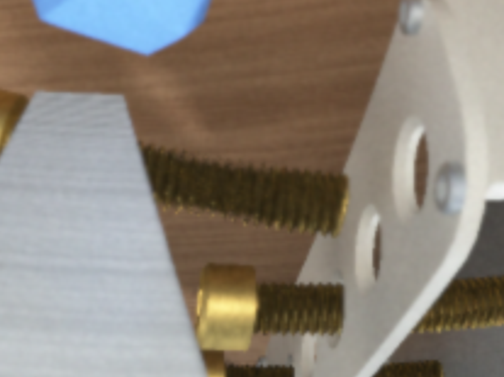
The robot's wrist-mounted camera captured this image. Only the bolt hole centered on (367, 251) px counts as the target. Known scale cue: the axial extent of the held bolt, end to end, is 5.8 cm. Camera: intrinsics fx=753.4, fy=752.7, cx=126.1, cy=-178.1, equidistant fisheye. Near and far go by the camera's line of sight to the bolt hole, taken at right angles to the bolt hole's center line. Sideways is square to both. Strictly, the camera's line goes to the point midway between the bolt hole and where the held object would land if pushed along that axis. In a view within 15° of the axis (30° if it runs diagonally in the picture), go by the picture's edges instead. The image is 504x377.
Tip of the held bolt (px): (342, 206)
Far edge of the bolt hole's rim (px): (358, 250)
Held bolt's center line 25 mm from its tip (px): (171, 179)
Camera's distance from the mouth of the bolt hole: 12.0 cm
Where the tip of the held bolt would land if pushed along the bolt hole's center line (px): (378, 206)
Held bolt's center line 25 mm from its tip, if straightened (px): (168, 198)

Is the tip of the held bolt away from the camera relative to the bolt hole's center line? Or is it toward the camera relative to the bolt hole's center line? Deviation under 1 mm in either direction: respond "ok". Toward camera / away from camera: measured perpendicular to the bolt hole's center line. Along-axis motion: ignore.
Toward

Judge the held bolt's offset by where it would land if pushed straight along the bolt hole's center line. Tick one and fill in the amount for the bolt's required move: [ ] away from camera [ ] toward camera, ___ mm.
Away from camera, 5 mm

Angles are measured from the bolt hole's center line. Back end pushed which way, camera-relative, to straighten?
Toward the camera.

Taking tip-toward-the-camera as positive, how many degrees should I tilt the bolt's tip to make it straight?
-3 degrees

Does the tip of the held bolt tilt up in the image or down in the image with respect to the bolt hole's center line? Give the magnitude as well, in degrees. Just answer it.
7° down

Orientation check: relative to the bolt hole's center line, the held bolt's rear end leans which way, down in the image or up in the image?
Up

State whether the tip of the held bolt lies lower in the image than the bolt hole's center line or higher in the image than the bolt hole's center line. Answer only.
Higher
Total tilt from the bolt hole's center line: 7°
